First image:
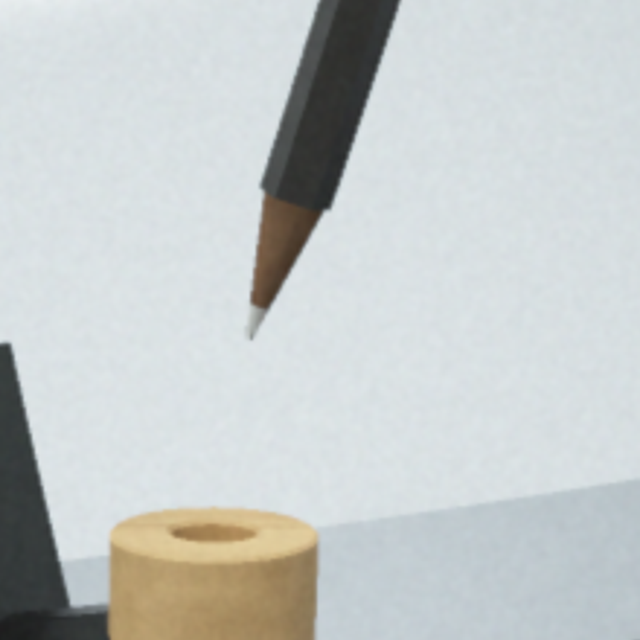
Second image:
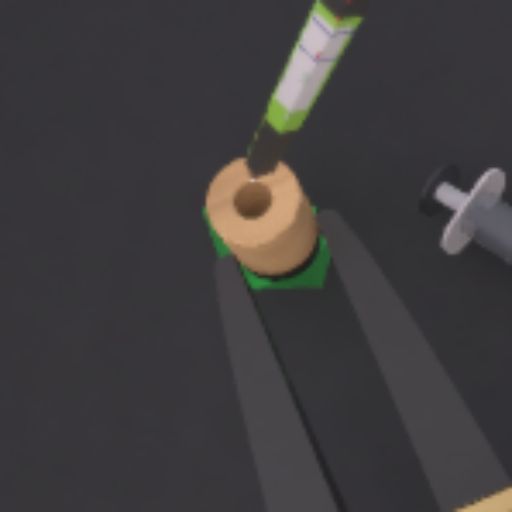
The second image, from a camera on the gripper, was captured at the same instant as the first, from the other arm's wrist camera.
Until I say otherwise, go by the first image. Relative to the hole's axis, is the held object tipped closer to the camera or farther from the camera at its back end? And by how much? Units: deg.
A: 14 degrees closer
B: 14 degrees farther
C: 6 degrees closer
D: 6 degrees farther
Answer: A
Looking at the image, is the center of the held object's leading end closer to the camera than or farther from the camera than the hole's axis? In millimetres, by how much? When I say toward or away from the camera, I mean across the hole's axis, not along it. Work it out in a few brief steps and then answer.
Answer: The first image: leading end at (248, 339), hole at (213, 530)
The second image: leading end at (252, 179), hole at (252, 199)
Let g be the gap along the axis, d the offset away from the first image's camera, and s the offset to the right in the first image
s ≈ 3.4 mm
In the first image it looks 19.2 mm out along the axis: 0.97 g + 0.25 d = 19.2
In the second image it looks 3.8 mm out along the axis: 0.41 g + 0.89 d - 0.18 s = 3.8
Solving: g = 21.0 mm, d = -4.7 mm
So: 4.7 mm closer
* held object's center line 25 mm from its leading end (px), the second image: (268, 147)
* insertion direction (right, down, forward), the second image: [0.18, 0.18, 0.97]
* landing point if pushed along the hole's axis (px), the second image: (272, 211)
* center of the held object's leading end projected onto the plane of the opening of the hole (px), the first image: (245, 542)
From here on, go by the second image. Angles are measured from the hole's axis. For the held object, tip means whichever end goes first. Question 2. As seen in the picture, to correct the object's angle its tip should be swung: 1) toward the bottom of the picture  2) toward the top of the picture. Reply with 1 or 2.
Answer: 1
